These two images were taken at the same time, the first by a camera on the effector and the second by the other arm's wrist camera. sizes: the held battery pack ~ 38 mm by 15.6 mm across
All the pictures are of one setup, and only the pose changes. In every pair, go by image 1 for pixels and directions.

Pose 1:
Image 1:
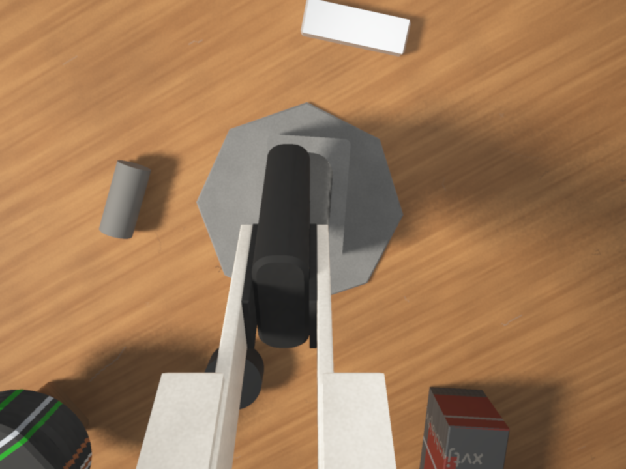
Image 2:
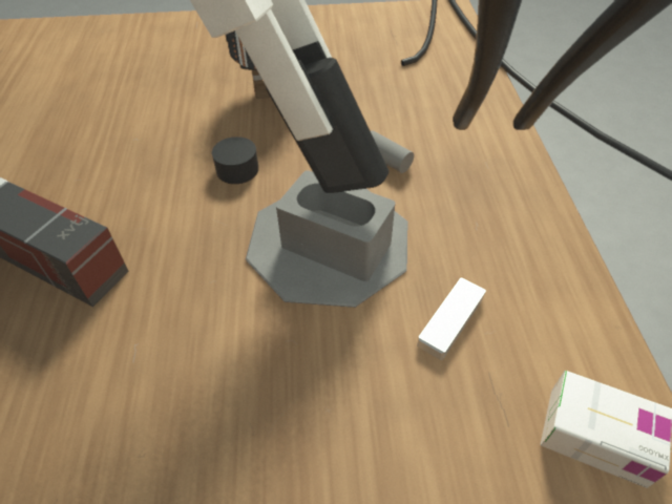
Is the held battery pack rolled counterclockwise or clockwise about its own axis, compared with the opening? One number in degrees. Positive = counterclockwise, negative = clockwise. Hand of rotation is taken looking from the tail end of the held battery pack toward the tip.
4

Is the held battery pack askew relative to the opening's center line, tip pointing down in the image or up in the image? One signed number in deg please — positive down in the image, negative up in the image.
-28

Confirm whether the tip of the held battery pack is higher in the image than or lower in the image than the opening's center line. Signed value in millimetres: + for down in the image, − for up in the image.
-9.1

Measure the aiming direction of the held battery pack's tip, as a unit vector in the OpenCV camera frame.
[0.00, -0.63, 0.78]

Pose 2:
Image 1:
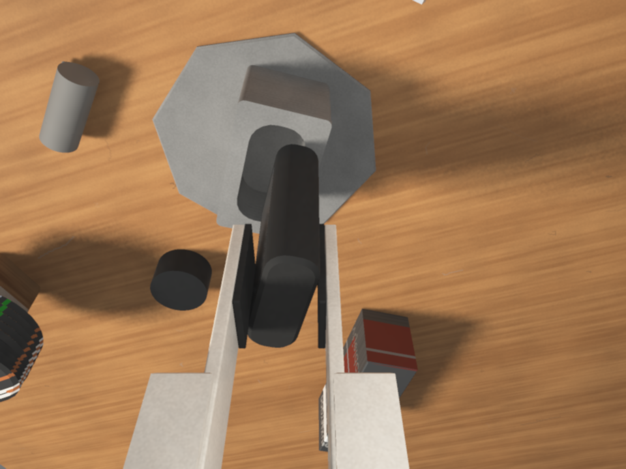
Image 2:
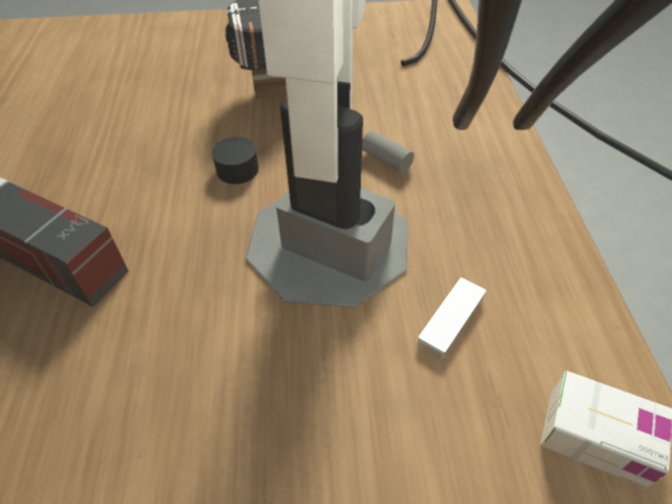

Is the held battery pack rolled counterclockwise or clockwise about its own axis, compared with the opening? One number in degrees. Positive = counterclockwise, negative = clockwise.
0

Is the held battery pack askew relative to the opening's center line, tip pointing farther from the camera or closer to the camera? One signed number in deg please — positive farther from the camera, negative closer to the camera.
0

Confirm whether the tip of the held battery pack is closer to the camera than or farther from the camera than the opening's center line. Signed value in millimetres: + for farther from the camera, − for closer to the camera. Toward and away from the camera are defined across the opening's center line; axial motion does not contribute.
3.2

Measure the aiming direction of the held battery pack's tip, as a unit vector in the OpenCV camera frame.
[0.00, -0.63, 0.78]

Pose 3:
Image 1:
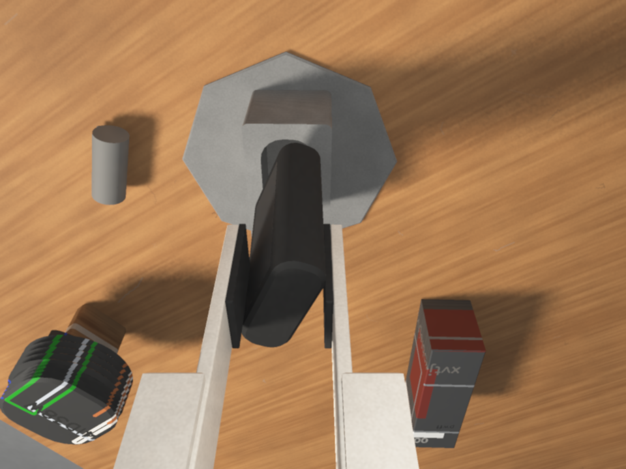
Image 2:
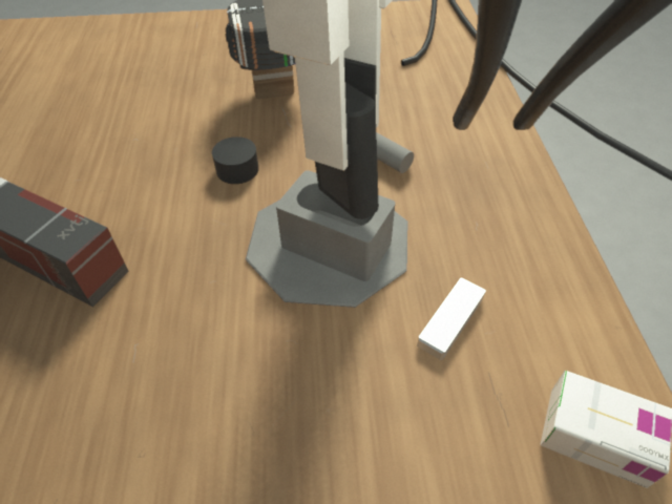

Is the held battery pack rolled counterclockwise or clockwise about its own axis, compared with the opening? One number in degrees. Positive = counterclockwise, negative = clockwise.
-23

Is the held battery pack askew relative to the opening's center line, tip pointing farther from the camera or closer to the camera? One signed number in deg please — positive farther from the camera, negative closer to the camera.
-3

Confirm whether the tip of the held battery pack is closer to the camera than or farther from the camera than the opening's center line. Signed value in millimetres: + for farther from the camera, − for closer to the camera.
-7.2

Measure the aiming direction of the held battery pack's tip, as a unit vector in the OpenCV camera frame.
[-0.02, -0.66, 0.75]
